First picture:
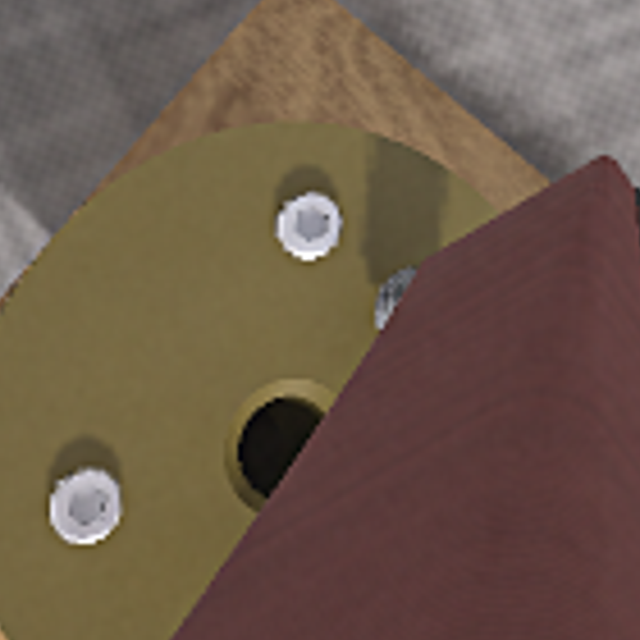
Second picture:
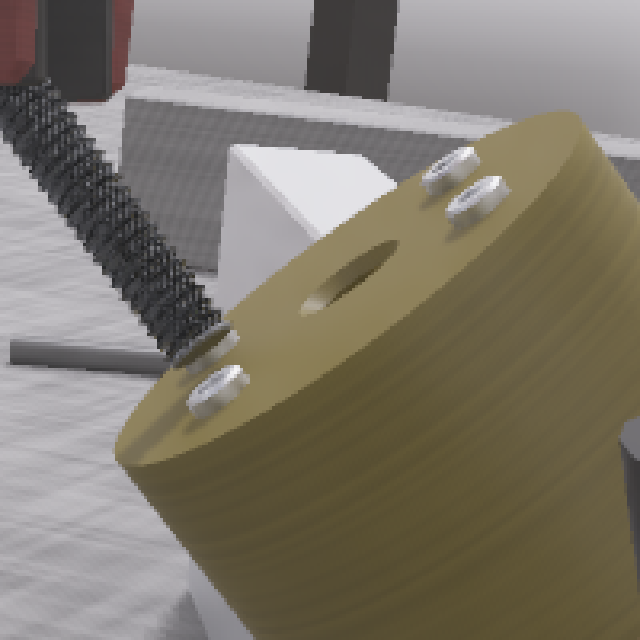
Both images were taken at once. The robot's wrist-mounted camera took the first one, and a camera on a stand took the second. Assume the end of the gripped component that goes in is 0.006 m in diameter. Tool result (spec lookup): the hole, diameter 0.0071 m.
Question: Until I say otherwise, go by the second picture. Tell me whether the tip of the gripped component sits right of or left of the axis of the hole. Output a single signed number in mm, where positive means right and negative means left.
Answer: -12.2
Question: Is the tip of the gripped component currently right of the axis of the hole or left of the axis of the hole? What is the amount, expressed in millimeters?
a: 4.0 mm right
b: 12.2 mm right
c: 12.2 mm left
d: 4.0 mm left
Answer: c
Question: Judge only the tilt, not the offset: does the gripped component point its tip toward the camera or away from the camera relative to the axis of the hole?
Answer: toward
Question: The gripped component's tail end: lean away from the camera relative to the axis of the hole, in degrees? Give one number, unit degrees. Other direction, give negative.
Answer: +20
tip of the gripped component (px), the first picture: (408, 307)
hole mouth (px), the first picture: (289, 447)
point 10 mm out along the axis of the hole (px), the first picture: (314, 446)
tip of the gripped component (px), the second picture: (203, 348)
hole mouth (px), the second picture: (349, 277)
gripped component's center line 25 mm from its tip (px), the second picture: (14, 93)
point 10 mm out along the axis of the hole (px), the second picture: (272, 172)
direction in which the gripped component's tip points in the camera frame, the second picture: [0.59, 0.80, -0.08]
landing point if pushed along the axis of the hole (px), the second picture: (220, 369)
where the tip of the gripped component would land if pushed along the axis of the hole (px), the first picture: (402, 309)
